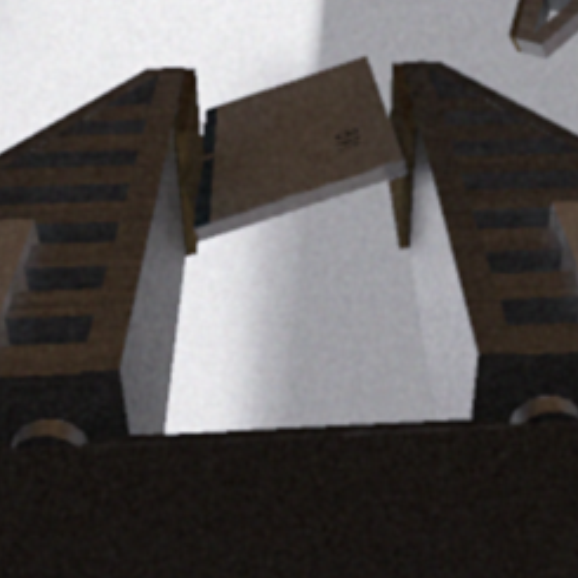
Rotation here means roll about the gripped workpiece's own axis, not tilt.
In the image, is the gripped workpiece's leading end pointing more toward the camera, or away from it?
Away
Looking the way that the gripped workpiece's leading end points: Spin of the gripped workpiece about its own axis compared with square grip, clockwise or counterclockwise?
Counterclockwise
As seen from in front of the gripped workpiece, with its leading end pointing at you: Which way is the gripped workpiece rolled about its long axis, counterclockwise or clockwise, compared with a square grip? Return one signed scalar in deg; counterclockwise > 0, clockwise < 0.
-17.3
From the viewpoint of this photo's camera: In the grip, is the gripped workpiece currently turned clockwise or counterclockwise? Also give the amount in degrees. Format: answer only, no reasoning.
Counterclockwise, 17.3°
